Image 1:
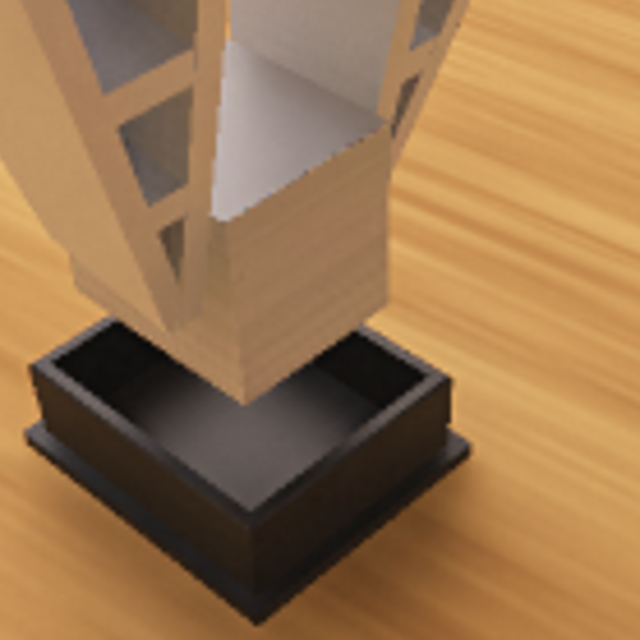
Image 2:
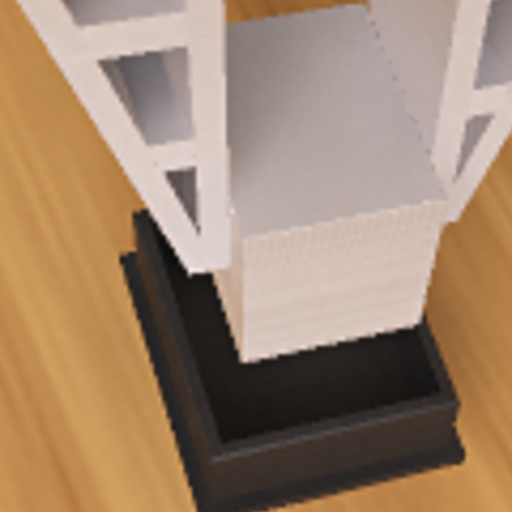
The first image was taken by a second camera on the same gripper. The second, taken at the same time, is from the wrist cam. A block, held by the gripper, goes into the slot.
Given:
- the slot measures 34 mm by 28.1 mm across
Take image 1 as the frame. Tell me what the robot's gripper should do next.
It's lined up and straight, so slide it straight in.
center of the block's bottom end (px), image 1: [230, 298]
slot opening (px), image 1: [237, 369]
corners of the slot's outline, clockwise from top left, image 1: [49, 362], [226, 249], [429, 376], [249, 511]
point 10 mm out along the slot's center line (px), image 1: [229, 299]
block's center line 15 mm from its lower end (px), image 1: [217, 175]
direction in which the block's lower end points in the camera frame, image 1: [0.04, 0.59, 0.81]
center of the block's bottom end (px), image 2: [297, 249]
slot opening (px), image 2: [293, 304]
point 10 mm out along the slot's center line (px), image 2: [297, 253]
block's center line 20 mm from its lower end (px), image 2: [306, 124]
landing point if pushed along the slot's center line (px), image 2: [293, 302]
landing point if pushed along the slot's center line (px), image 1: [238, 370]
